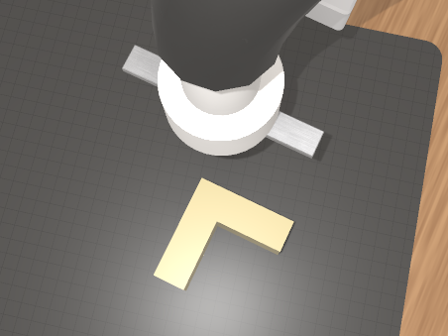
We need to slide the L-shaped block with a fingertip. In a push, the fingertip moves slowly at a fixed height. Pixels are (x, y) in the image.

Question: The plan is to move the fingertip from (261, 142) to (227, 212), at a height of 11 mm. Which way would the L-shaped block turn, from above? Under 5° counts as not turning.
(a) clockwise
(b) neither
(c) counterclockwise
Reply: b
